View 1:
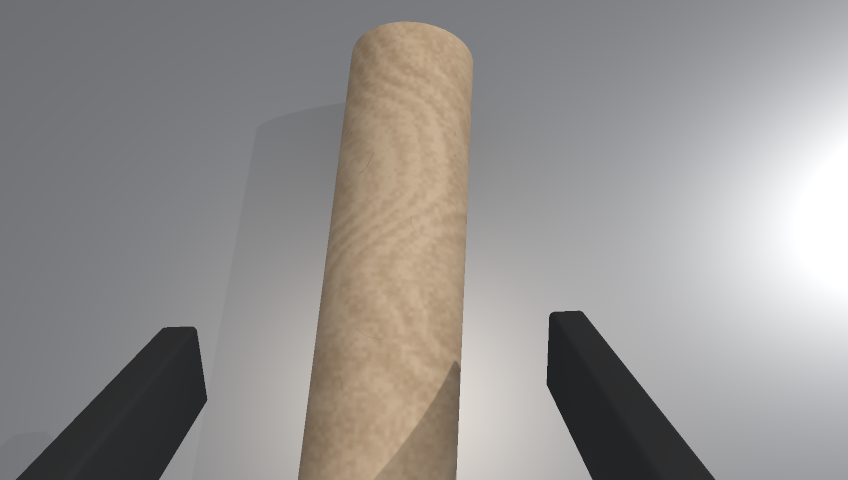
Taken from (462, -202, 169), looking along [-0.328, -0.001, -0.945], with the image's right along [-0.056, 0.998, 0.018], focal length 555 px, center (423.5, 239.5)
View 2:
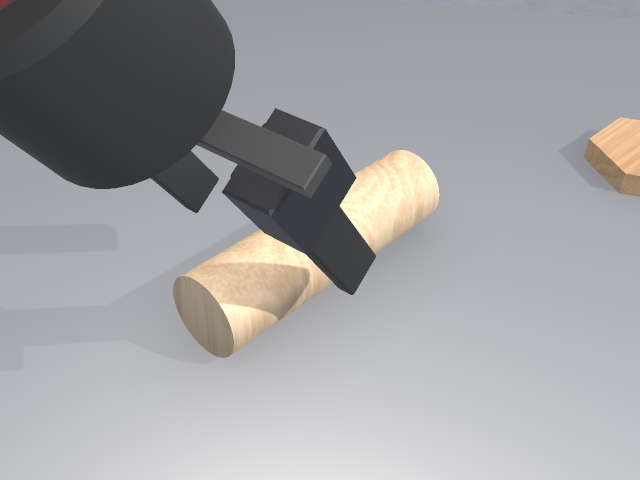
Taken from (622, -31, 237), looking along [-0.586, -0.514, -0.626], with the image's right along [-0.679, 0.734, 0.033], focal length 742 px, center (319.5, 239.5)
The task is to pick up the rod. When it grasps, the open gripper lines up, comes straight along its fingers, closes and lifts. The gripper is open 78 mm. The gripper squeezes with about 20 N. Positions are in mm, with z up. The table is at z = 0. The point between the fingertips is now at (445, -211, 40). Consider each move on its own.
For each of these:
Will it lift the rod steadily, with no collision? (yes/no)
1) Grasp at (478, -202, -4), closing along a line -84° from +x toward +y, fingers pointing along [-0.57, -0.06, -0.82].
no
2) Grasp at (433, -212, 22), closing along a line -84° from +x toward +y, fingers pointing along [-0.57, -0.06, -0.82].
yes
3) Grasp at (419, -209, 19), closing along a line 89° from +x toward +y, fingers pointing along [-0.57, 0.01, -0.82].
yes
